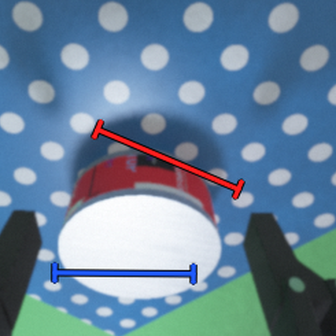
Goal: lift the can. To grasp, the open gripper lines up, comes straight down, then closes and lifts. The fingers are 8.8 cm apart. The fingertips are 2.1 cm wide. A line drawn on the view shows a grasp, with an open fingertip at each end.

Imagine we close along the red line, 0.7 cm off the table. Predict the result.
It slips out as the fingers close.
